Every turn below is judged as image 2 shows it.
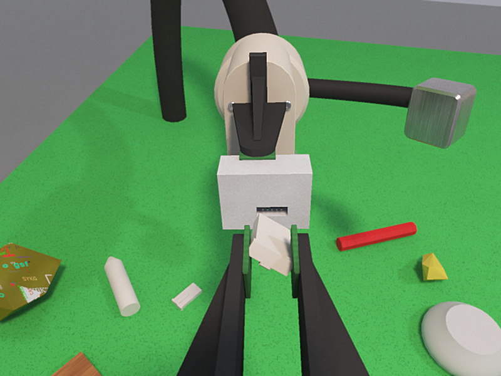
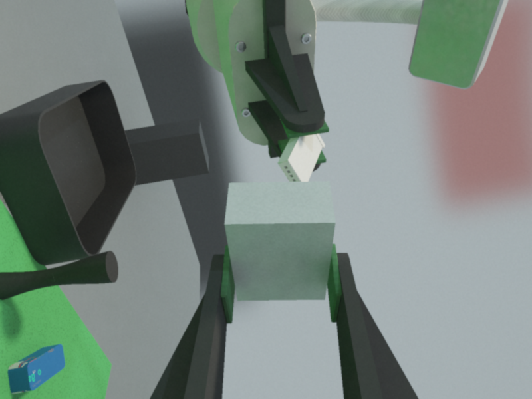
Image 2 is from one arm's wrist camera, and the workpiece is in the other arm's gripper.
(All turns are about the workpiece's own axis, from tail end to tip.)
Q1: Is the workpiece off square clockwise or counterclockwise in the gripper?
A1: counterclockwise
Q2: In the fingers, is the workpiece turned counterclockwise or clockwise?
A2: counterclockwise
